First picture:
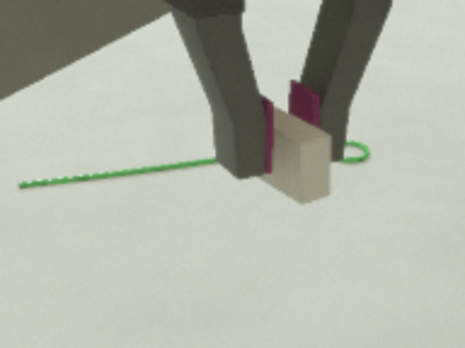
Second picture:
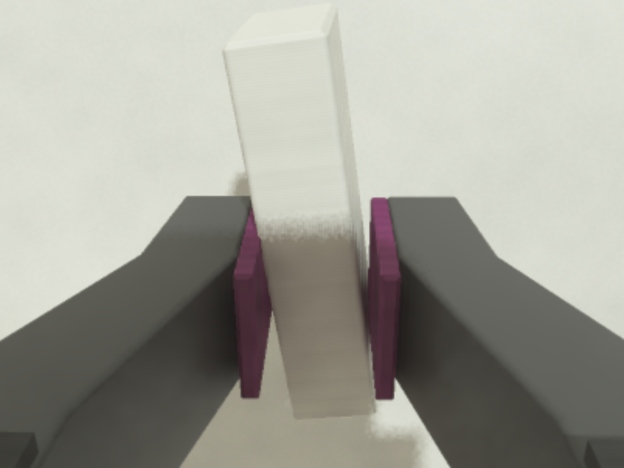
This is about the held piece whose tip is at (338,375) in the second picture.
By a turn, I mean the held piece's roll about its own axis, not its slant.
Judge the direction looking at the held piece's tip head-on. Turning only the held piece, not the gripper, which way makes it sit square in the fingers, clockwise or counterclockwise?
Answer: Clockwise
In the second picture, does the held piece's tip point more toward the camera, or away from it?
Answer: Away
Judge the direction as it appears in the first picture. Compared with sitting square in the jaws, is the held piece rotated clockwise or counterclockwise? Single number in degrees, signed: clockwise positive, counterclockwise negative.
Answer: -3
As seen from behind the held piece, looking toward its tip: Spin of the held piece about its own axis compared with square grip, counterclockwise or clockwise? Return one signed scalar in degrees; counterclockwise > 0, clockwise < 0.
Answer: -3
